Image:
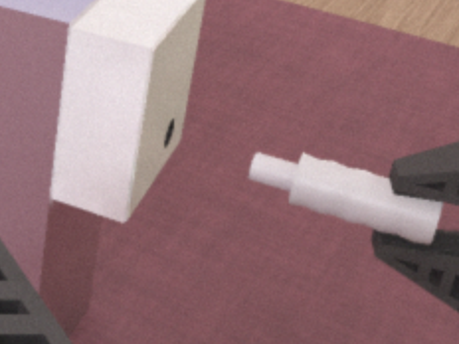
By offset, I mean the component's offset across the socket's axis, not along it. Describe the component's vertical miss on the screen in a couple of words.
Too far down
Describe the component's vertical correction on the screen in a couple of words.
Move it up
